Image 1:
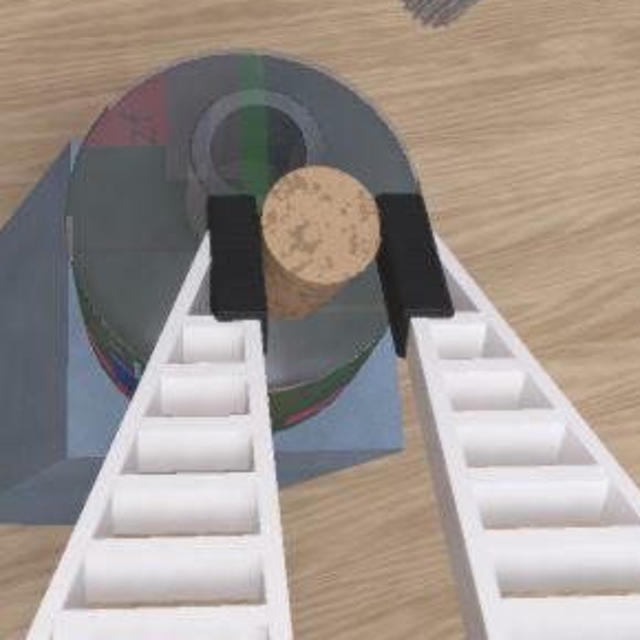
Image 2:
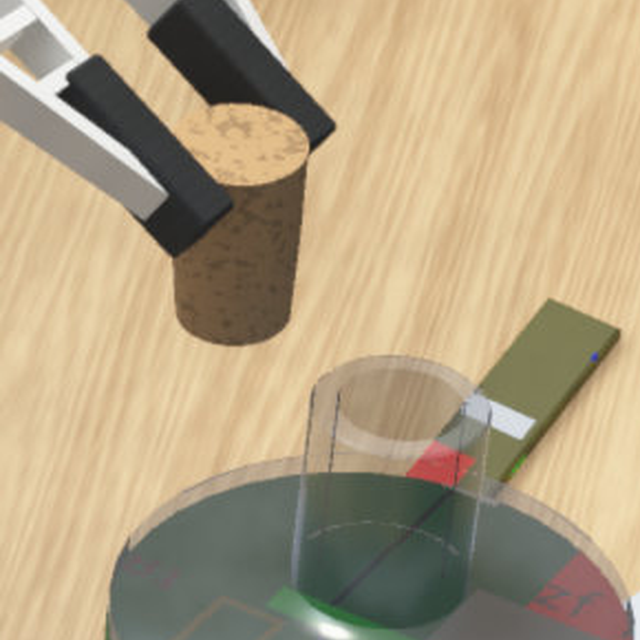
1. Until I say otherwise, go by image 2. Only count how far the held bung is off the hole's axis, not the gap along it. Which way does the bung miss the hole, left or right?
left
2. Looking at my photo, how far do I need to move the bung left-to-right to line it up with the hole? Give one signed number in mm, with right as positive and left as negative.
+20.7 mm
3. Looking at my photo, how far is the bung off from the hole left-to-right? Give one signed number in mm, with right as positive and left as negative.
-20.7 mm
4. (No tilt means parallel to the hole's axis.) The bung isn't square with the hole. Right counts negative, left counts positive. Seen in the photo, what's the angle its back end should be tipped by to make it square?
-3°
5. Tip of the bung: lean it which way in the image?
Left
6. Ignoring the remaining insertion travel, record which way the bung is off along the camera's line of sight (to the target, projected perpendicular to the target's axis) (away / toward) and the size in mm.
Away, 7.6 mm
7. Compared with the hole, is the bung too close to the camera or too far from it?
Too far
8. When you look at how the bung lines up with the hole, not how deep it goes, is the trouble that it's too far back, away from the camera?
Yes
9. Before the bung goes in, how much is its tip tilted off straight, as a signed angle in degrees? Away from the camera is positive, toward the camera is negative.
+5°
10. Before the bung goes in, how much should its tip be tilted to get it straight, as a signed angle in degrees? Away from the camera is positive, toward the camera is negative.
-5°
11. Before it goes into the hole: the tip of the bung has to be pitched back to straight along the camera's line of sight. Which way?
Toward the lens
